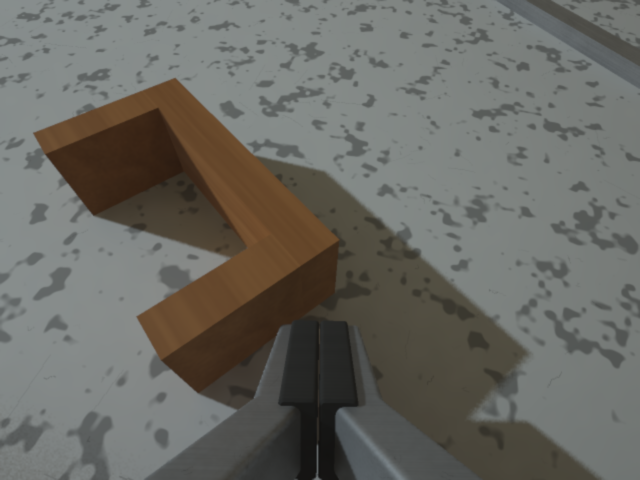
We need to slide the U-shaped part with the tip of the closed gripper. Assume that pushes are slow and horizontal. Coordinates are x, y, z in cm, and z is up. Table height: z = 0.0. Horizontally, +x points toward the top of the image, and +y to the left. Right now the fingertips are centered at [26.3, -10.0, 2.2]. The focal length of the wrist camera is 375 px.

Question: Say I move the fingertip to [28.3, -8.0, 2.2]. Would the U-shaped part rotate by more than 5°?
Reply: No
